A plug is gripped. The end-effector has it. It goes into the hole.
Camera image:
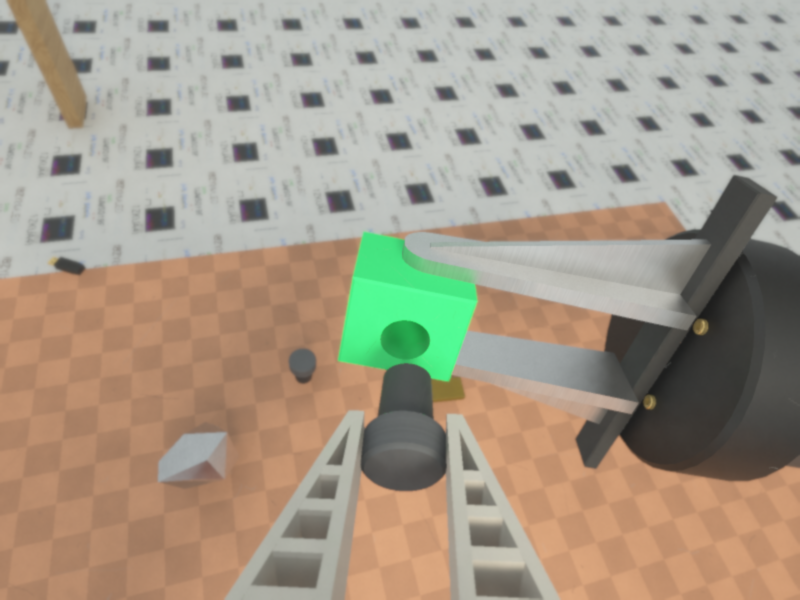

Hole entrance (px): [405, 340]
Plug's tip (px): [407, 379]
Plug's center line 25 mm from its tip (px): [403, 460]
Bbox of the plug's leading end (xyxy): [383, 363, 431, 394]
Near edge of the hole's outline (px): [406, 320]
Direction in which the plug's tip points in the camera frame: [0.04, -0.65, 0.76]
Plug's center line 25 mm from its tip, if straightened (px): [403, 453]
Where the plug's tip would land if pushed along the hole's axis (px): [409, 337]

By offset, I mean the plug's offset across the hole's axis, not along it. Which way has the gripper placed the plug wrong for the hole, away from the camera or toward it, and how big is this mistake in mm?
Toward the camera, 1 mm.

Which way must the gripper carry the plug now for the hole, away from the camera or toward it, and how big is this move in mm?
Away from the camera, 1 mm.

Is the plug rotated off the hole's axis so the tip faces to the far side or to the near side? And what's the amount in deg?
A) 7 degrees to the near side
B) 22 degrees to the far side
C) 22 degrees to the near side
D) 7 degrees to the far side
A

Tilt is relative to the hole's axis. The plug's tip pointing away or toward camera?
toward
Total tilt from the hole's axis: 7 degrees
